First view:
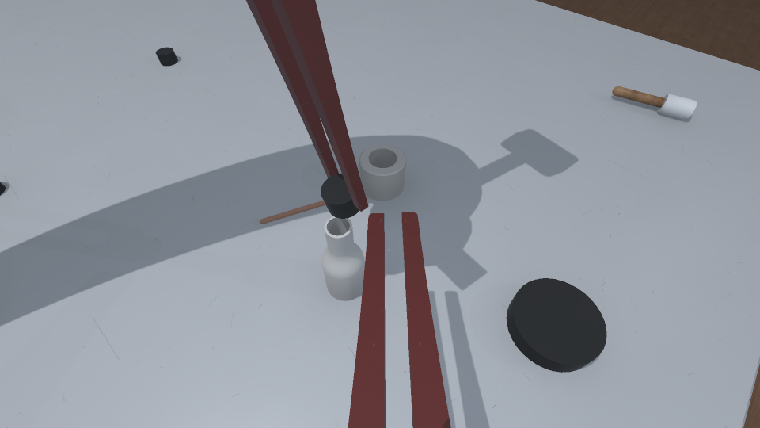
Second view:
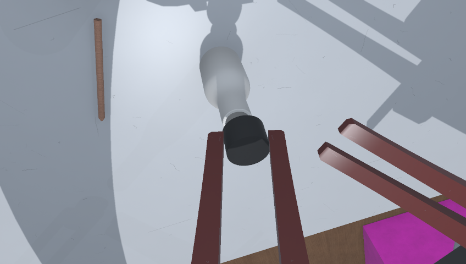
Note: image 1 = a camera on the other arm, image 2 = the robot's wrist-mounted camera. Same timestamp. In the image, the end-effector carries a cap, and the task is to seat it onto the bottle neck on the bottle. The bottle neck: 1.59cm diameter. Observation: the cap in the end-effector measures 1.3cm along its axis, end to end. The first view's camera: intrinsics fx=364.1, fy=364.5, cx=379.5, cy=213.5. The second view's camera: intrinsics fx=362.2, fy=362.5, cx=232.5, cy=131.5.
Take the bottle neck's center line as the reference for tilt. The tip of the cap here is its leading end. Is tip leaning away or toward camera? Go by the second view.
toward
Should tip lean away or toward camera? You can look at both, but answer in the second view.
away
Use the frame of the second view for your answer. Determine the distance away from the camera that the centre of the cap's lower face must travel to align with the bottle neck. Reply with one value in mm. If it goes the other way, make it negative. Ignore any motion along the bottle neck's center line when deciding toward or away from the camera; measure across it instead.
+6
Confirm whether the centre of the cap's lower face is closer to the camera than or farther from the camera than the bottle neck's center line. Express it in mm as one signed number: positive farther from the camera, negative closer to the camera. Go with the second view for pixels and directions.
-6
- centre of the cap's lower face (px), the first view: [345, 203]
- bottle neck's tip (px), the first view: [338, 226]
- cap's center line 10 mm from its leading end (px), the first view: [341, 192]
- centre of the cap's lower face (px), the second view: [242, 130]
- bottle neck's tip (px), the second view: [237, 122]
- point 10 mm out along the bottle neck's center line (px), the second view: [241, 133]
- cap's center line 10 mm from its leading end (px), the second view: [247, 145]
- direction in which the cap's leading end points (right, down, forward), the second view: [-0.17, -0.71, 0.68]
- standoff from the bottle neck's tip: 16 mm
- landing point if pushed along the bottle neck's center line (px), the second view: [237, 112]
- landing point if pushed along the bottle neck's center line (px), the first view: [347, 221]
